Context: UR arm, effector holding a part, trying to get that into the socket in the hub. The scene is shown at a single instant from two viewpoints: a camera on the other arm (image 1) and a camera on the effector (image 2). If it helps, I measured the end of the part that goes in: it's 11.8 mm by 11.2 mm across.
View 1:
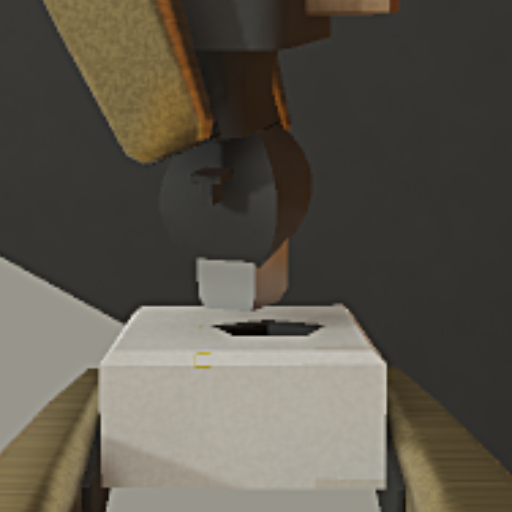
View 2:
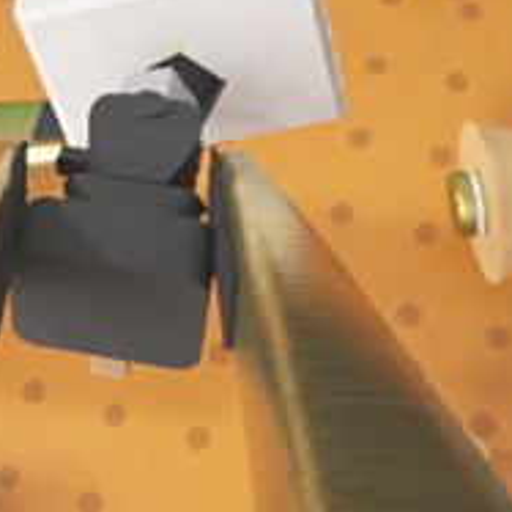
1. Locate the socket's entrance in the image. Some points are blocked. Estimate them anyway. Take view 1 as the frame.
(269, 328)
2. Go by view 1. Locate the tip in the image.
(238, 300)
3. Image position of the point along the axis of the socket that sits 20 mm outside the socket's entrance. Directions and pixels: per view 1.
(268, 173)
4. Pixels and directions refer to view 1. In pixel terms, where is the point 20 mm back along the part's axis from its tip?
(237, 145)
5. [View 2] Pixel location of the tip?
(158, 91)
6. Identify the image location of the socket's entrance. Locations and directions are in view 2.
(176, 92)
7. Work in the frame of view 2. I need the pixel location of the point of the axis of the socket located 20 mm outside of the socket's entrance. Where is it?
(178, 182)
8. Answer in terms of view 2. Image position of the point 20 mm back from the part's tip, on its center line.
(136, 186)
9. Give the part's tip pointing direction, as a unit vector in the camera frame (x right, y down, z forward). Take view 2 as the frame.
[0.20, -0.65, 0.73]
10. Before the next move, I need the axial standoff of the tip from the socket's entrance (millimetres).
3.8
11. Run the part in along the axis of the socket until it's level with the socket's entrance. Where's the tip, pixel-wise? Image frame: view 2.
(158, 75)
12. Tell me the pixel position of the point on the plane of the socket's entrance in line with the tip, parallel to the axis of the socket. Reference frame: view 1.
(238, 330)
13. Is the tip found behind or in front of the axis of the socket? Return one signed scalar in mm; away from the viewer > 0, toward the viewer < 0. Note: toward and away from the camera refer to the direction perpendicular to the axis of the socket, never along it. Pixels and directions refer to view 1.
-1.8
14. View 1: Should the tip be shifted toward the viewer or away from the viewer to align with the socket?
Away
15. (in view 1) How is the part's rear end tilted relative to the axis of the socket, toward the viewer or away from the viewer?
Toward
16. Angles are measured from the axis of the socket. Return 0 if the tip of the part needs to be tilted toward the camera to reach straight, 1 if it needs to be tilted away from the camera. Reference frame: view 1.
0
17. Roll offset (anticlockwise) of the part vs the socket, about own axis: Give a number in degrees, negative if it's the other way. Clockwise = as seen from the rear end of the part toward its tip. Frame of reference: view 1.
-18
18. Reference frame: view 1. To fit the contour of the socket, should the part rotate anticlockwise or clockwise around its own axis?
Anticlockwise
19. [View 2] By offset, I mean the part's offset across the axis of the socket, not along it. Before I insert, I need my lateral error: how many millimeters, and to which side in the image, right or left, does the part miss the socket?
2.7 mm, left
